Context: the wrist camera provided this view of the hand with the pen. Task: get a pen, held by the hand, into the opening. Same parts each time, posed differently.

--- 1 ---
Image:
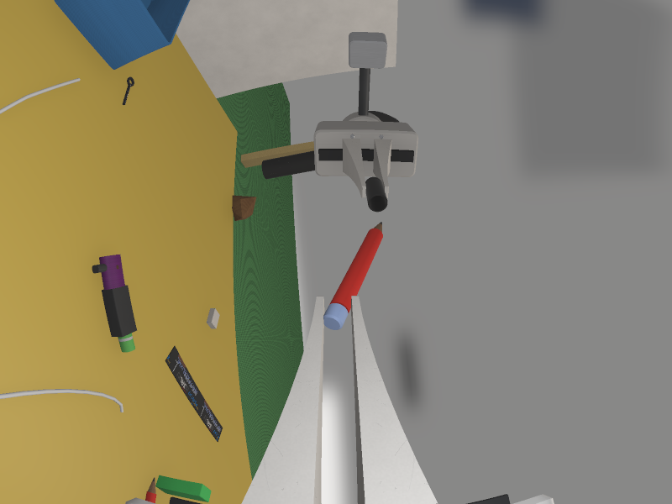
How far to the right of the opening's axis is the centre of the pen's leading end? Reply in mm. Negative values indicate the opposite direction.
-0.8
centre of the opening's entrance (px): (377, 203)
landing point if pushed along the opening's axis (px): (377, 206)

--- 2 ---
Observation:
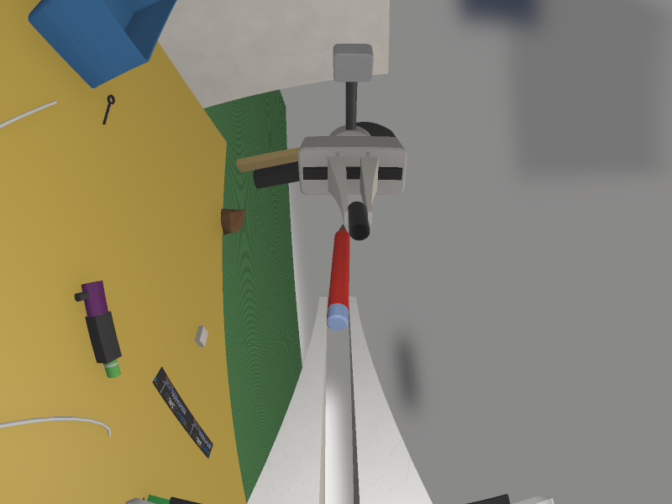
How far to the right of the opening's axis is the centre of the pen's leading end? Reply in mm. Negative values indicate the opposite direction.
-12.3
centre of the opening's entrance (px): (359, 232)
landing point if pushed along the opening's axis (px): (342, 224)

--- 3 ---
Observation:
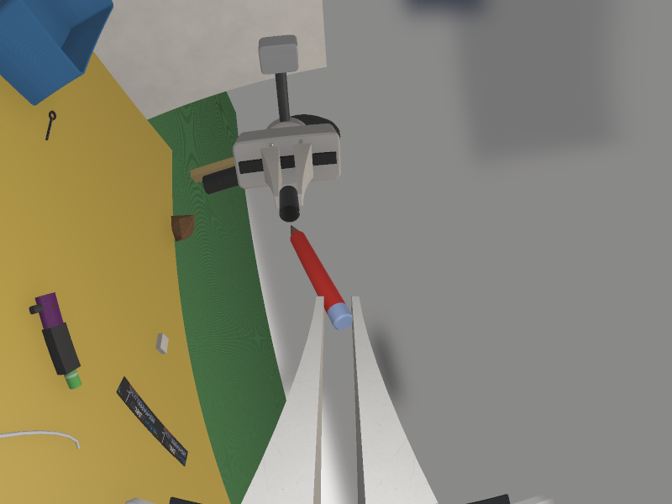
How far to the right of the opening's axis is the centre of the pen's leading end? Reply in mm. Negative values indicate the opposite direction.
0.5
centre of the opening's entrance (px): (289, 213)
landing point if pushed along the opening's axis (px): (290, 216)

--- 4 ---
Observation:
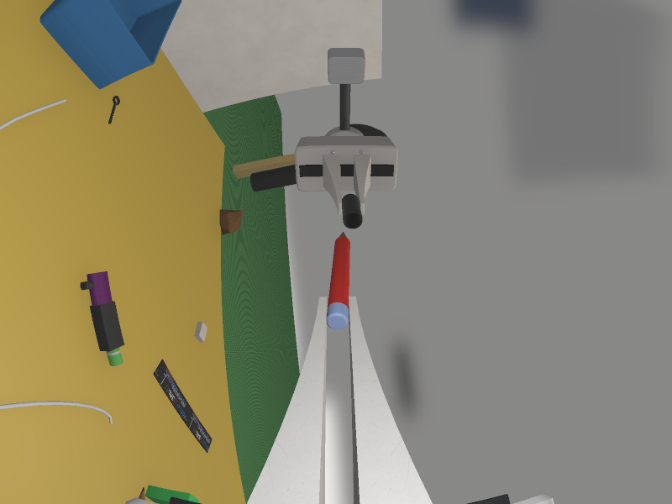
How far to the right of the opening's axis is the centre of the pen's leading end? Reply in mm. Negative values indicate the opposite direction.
-8.6
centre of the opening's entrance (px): (352, 220)
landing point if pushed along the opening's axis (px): (342, 220)

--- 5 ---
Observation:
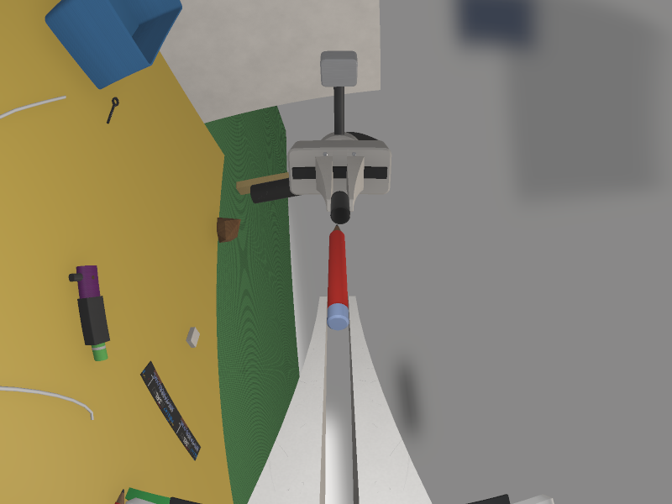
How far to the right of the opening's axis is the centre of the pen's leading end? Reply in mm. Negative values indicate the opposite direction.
-2.9
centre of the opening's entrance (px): (340, 215)
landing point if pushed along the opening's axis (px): (336, 216)

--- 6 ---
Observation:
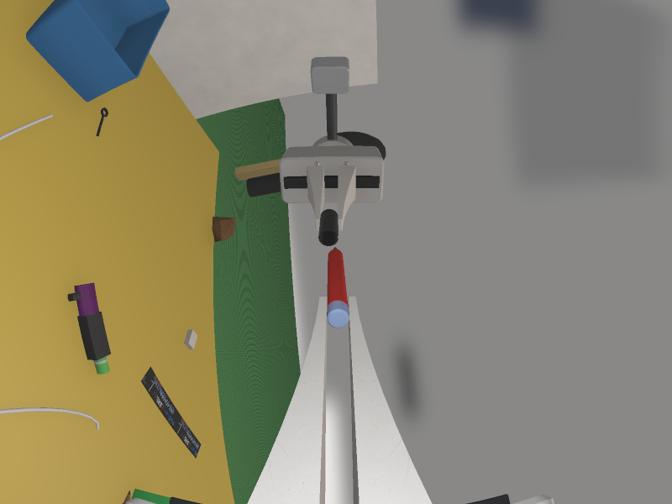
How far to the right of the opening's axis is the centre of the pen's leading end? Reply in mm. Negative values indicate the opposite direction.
5.4
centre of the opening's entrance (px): (328, 238)
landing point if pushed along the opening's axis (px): (335, 239)

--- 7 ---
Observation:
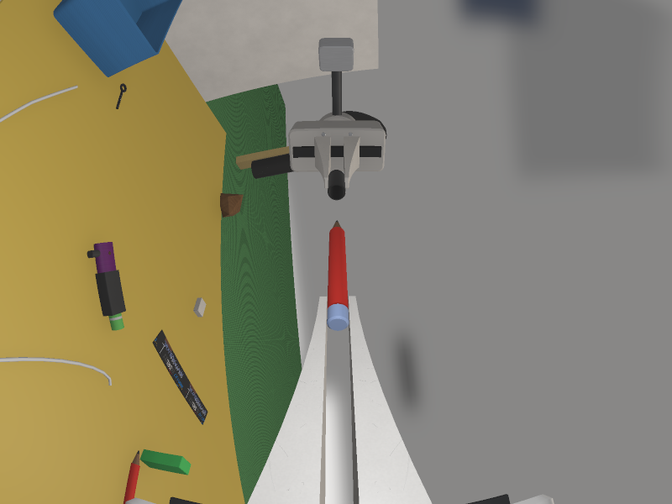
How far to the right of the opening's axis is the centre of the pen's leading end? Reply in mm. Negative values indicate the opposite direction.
0.0
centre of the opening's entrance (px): (336, 192)
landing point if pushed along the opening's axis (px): (336, 192)

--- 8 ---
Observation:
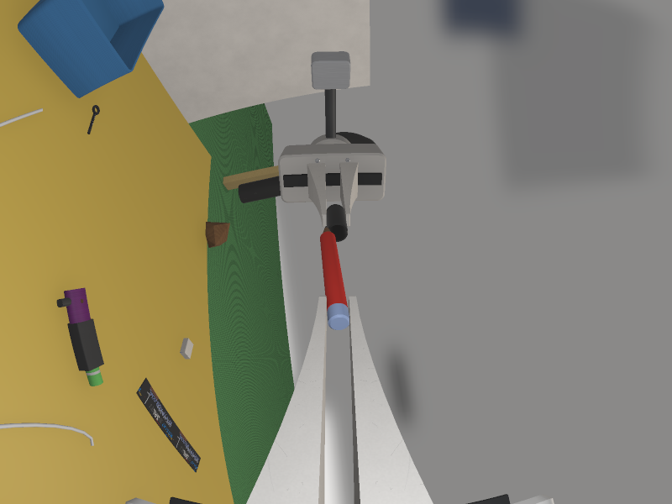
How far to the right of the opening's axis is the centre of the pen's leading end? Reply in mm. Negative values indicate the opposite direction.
-8.4
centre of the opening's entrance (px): (337, 232)
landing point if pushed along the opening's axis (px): (326, 226)
